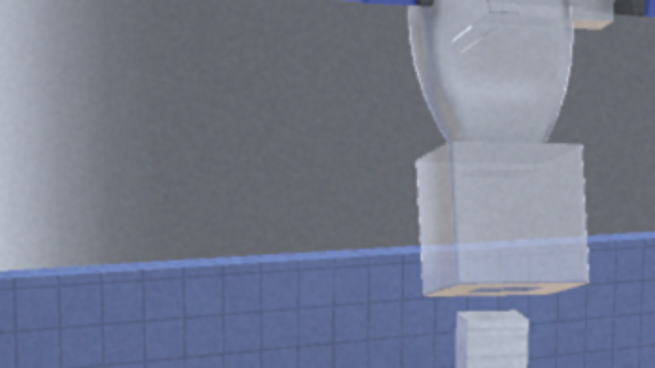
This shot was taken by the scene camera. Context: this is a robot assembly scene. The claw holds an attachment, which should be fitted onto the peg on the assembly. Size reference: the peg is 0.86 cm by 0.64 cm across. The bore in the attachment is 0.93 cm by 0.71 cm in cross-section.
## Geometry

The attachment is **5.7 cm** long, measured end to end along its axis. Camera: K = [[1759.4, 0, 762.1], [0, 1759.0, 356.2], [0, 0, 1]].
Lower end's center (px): (505, 289)
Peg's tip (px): (492, 315)
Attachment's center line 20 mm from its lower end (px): (498, 148)
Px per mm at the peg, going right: 7.2
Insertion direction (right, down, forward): [-0.06, 0.98, 0.21]
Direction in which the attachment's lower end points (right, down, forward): [0.06, 1.00, -0.04]
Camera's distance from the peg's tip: 25.0 cm
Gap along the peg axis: 4 mm
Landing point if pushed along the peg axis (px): (504, 315)
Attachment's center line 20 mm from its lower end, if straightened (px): (509, 146)
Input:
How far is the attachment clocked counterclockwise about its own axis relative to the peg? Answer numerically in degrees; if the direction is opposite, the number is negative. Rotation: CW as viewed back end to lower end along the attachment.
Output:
4
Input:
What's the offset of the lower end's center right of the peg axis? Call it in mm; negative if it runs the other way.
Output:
2
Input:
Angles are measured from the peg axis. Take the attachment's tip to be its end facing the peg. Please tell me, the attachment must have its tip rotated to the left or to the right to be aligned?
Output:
To the left.
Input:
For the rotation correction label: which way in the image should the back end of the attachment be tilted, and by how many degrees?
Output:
Right, 4°
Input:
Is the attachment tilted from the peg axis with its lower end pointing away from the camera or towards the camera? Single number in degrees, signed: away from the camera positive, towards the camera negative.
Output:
-15
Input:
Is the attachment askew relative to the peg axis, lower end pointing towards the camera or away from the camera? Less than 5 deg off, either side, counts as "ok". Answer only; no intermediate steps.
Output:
Towards
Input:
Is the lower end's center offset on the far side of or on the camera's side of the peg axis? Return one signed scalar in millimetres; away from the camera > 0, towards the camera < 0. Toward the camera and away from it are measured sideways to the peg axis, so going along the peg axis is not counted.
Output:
0
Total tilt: 16 deg
